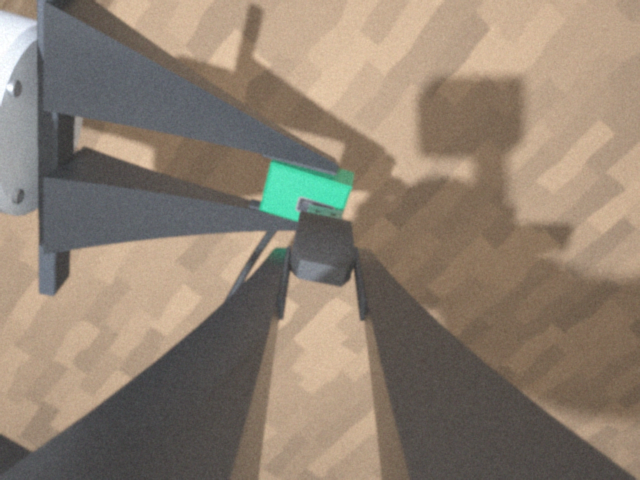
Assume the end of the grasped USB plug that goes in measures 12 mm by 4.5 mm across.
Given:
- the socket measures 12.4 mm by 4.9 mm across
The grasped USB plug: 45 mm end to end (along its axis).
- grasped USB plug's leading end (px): [324, 213]
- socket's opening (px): [315, 208]
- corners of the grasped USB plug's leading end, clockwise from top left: [308, 204], [342, 211], [339, 223], [306, 216]
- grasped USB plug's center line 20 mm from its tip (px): [323, 235]
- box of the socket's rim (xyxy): [296, 197, 333, 219]
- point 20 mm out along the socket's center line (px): [307, 234]
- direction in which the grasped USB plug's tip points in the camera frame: [0.02, -0.37, 0.93]
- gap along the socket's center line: 5.3 mm
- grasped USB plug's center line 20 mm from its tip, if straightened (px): [317, 240]
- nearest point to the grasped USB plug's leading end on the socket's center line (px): [313, 214]
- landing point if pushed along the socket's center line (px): [325, 207]
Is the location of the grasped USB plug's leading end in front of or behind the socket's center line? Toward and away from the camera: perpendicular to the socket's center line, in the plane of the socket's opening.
in front
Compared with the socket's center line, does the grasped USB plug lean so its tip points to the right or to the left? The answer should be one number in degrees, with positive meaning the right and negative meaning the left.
-3
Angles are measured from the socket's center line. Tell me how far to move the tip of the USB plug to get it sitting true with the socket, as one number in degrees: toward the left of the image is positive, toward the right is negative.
-3°
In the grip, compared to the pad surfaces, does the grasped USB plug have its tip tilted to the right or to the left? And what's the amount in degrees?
1° right
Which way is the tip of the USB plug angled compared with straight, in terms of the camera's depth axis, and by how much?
Away from the camera, 6°
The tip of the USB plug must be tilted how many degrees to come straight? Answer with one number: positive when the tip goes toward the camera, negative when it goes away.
+6°
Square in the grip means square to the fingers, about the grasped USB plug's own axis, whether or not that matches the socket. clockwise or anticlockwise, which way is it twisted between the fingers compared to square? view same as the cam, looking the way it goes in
clockwise
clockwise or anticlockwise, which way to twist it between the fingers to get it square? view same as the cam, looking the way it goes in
anticlockwise
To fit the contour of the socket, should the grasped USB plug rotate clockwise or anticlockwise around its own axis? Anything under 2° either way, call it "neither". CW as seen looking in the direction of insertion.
clockwise
